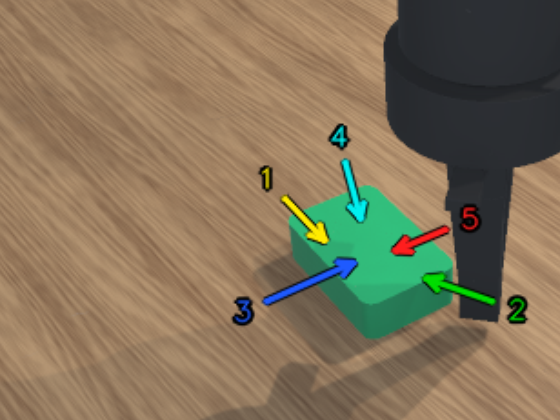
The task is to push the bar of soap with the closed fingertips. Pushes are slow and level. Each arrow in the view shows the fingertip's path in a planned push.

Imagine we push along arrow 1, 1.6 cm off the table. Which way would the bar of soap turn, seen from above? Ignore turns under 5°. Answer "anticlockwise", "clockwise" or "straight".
anticlockwise
